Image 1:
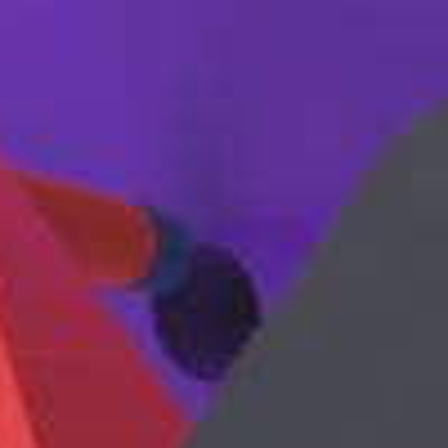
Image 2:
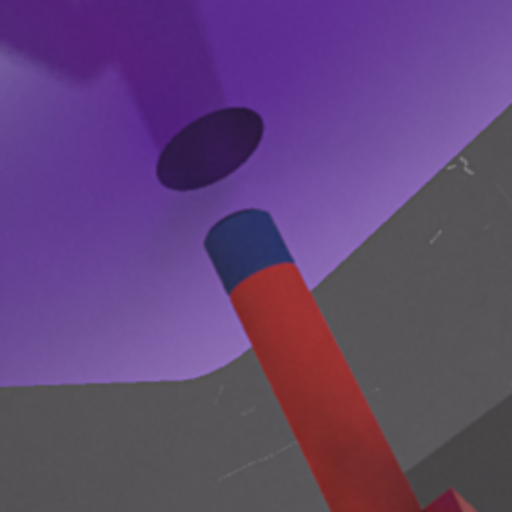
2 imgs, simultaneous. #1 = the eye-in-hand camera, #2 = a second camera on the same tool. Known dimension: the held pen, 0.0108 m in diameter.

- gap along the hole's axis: 8.8 mm
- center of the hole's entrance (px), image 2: [211, 150]
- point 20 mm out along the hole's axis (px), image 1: [113, 314]
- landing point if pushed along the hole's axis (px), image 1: [197, 252]
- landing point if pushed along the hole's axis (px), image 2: [207, 182]
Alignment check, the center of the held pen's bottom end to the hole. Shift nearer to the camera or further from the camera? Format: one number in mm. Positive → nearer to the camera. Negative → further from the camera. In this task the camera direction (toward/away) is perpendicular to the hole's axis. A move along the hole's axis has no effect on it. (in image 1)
+0.5
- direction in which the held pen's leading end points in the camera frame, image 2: [-0.47, -0.81, 0.34]
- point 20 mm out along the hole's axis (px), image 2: [280, 254]
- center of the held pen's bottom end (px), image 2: [235, 225]
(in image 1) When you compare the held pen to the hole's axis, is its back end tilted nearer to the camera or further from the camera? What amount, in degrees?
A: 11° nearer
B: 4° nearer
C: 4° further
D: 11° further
B
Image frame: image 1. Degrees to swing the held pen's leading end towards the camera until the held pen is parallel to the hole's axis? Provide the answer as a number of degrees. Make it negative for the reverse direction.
+4
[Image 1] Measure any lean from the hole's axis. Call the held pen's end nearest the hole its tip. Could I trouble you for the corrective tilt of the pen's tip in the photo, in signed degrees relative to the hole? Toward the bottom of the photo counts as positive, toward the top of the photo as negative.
-6°
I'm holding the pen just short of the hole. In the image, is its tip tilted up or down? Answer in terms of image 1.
Down
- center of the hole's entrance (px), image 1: [204, 312]
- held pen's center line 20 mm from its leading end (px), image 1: [72, 230]
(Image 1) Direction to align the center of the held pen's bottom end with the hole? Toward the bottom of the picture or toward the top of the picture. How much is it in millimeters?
down, 7.6 mm
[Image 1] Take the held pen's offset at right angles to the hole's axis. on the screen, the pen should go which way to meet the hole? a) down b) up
a
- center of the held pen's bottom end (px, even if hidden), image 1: [159, 251]
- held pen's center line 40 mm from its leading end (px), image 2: [357, 471]
